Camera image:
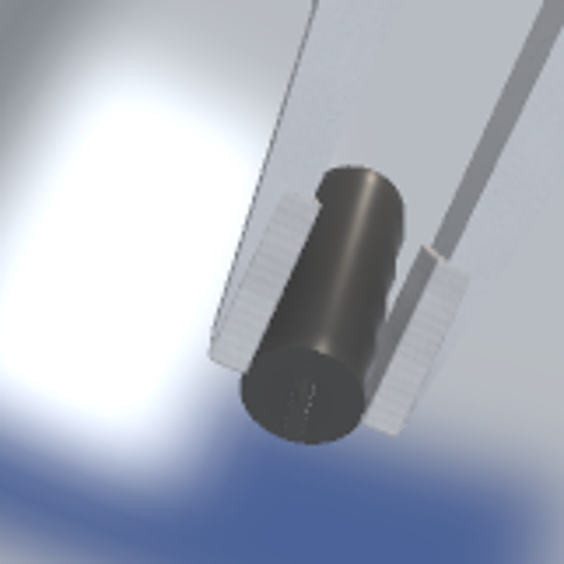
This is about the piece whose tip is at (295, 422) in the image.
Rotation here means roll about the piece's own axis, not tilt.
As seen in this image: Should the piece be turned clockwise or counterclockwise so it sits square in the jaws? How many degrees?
11° clockwise

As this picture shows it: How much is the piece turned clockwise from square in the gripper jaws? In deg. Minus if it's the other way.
-11

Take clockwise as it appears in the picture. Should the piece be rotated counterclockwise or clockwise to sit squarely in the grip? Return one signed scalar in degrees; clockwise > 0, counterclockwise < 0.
11
